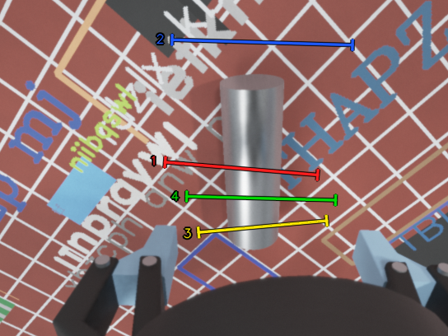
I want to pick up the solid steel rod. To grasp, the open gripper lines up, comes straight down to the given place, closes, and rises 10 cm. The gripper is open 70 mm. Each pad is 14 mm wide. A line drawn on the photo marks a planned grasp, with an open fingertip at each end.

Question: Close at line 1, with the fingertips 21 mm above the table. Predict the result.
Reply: It slips out of the fingers as they lift.
